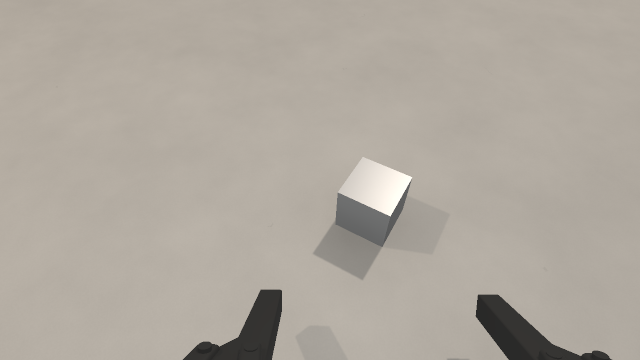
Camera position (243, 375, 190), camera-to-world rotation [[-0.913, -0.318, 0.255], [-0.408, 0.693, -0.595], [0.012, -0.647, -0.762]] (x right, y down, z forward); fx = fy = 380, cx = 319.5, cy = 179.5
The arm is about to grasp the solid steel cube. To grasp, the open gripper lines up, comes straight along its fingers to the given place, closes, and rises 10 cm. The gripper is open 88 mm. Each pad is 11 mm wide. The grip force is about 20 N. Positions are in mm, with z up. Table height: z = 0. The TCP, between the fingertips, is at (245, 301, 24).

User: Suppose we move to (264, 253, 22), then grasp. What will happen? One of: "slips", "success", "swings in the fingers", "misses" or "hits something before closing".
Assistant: slips

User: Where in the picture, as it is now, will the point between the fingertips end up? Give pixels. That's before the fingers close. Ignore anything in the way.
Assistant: (372, 212)

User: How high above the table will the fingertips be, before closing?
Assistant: 22 mm
